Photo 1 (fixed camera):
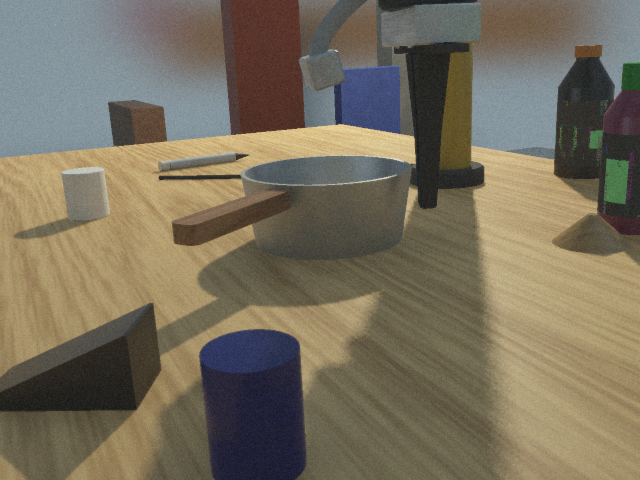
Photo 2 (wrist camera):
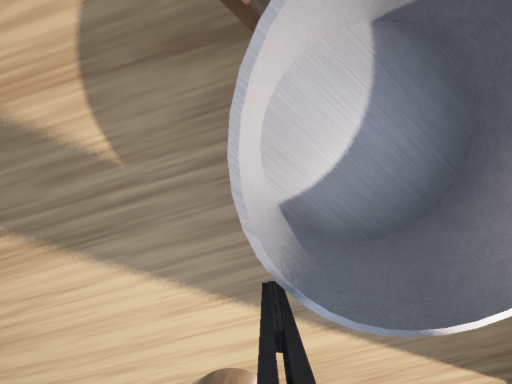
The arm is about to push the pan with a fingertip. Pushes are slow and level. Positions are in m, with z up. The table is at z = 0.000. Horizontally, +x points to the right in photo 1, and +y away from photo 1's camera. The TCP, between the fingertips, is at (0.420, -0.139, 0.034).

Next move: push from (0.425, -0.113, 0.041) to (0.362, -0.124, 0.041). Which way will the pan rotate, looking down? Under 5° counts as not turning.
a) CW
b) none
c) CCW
a
